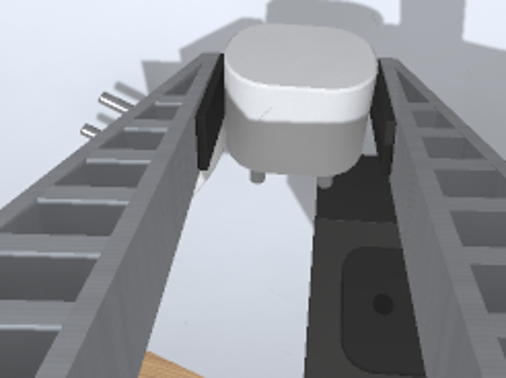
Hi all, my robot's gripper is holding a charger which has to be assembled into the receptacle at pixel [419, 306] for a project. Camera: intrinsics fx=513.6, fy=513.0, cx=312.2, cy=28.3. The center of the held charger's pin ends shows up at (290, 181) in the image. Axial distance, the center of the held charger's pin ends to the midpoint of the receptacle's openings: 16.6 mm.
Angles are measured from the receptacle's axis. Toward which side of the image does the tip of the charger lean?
Left

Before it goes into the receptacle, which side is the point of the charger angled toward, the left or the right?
It's angled toward the left.

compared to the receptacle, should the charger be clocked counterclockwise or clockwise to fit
clockwise

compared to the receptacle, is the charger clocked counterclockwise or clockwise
counterclockwise

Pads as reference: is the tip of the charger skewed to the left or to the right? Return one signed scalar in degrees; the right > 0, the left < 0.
-3

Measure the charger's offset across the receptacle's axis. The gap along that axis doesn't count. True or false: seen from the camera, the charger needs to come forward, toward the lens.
True

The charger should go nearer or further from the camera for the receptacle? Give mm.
Nearer, 20.9 mm.
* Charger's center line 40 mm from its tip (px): (300, 73)
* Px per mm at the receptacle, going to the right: 3.9
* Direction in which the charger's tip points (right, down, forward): [-0.08, 0.82, 0.57]
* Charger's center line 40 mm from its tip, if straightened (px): (290, 70)
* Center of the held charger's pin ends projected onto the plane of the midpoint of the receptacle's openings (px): (291, 217)
